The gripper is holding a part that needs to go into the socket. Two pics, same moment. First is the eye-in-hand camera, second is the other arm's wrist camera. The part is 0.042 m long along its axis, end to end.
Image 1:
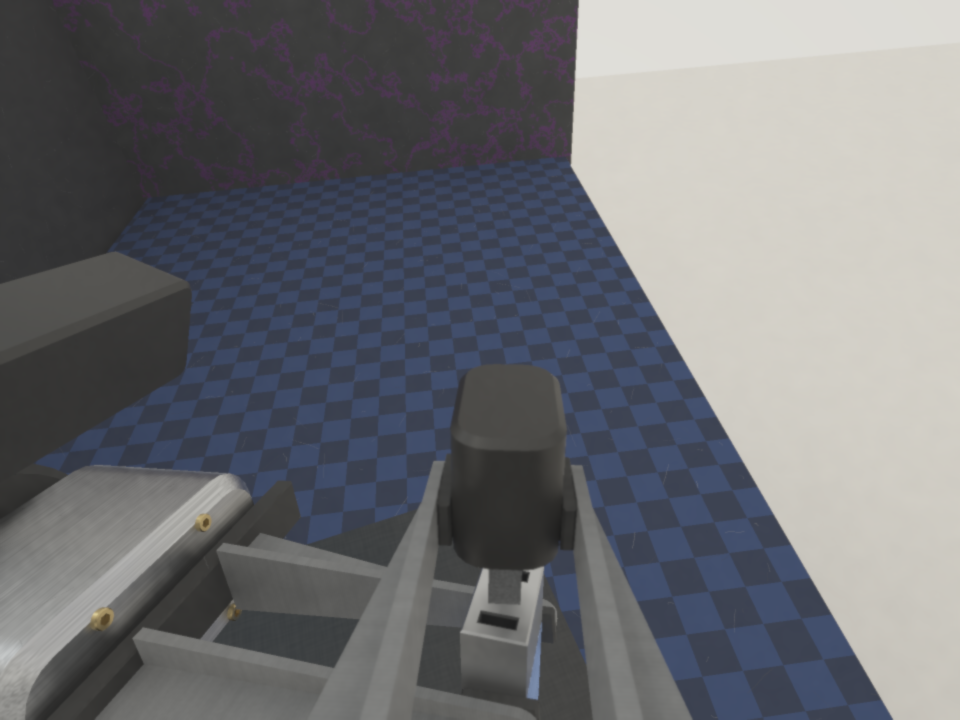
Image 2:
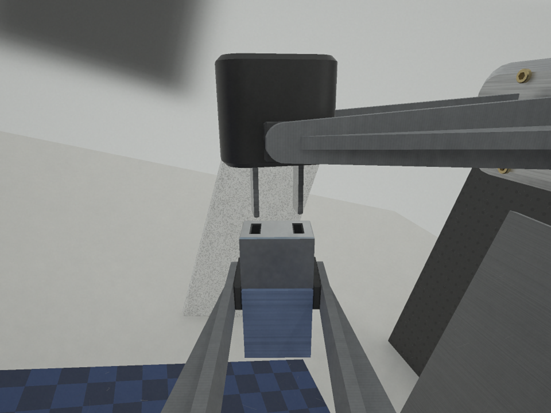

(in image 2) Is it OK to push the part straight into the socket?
No. Twist the part 11° clockwise, as seen from its back end. Then push it straight in.
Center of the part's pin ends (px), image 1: (504, 578)
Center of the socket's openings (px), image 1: (504, 596)
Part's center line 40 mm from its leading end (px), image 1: (508, 406)
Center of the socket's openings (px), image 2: (276, 228)
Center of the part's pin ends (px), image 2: (276, 212)
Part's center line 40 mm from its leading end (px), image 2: (275, 65)
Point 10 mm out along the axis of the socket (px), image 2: (276, 196)
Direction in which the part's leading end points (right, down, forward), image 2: [0.01, 0.95, 0.32]
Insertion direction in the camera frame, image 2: [0.01, 0.95, 0.32]
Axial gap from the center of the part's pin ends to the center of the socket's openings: 4.9 mm
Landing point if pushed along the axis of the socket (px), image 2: (276, 228)
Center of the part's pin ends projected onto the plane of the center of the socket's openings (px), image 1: (504, 596)
